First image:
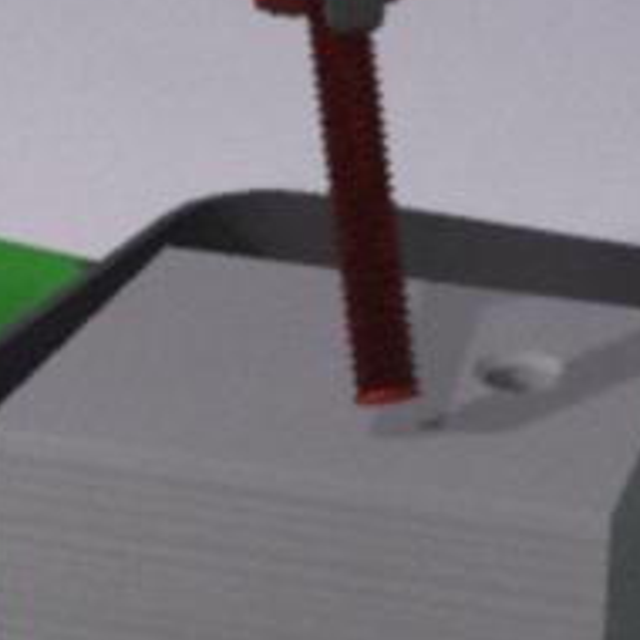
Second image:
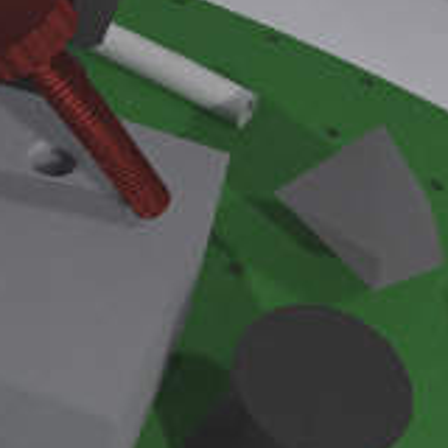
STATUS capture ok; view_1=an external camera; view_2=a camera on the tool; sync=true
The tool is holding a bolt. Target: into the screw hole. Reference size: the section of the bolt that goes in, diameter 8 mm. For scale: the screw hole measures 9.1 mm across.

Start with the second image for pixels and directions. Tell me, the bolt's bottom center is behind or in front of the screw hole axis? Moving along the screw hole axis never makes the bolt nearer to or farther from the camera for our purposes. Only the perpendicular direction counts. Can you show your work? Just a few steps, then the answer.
The second image: bottom at [152, 203], screw hole at [54, 157]
The first image: bottom at [388, 400], screw hole at [521, 371]
Let g be the gap along the axis, d the offset away from the second image's camera, and s the offset to the right in the second image
s ≈ 20.2 mm
In the second image it looks -7.2 mm out along the axis: 0.75 g + 0.66 d - 0.05 s = -7.2
In the first image it looks -14.7 mm across the axis (right is positive): 1.0 d + 0.04 s = -14.7
Solving: g = 5.4 mm, d = -15.5 mm
=> in front
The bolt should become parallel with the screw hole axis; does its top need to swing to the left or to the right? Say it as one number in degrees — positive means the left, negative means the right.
-31
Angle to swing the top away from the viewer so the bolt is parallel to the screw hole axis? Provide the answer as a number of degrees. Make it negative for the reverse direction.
+11
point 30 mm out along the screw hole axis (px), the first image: [531, 135]
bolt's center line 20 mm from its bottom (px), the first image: [365, 225]
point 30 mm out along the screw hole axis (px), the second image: [62, 36]
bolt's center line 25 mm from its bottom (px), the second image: [92, 121]
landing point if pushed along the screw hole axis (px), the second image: [149, 222]
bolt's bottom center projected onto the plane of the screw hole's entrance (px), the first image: [386, 443]
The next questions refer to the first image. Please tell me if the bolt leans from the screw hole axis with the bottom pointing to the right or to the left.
right
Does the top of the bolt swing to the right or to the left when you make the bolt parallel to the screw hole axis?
right
